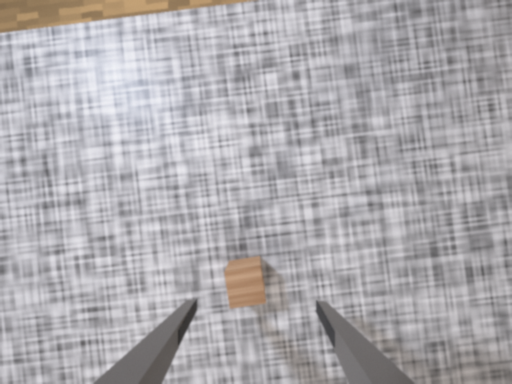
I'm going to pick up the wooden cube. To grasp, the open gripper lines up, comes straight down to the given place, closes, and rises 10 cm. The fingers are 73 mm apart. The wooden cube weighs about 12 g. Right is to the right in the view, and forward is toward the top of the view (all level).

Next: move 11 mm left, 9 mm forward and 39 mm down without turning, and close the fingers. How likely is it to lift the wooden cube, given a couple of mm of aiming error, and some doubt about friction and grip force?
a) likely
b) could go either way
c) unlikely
a
